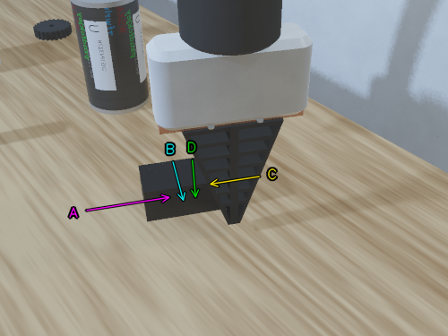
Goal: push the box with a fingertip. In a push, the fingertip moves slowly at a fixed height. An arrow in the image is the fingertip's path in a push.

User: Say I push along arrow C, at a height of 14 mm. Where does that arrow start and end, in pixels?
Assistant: From [259, 176] to [210, 184]

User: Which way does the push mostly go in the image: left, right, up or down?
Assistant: left

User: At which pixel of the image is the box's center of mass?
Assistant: [187, 186]

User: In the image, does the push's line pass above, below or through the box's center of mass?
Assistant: Through it

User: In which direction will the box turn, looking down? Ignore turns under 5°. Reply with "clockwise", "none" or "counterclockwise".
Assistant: none
